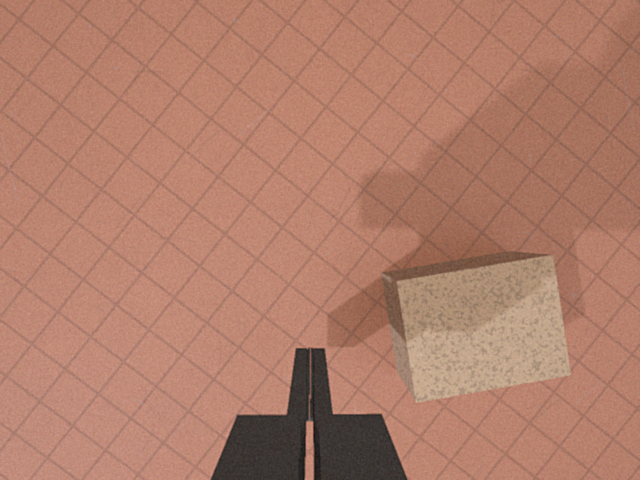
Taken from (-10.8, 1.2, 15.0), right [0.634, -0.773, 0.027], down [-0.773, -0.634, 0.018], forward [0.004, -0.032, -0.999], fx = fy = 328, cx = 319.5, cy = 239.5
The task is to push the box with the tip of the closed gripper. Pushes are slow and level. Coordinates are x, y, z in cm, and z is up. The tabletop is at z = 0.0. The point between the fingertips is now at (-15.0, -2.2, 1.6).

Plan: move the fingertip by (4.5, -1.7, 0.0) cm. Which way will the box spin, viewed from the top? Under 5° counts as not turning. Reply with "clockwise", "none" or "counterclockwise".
clockwise
